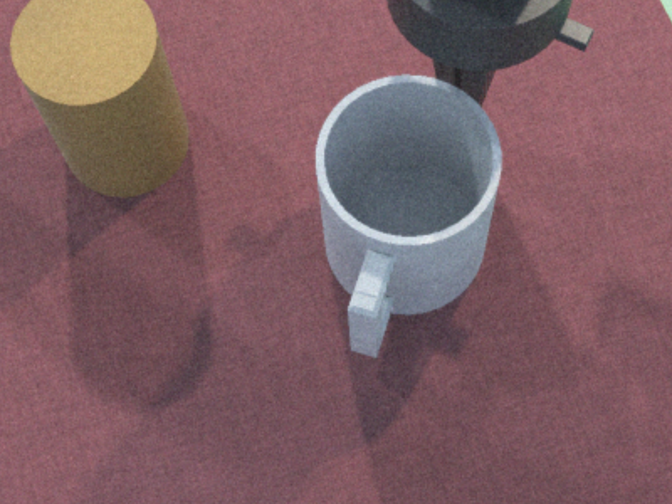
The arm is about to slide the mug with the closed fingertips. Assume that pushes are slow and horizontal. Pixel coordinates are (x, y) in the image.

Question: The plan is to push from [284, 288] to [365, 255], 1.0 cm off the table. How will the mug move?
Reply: It slides along with almost no turn.
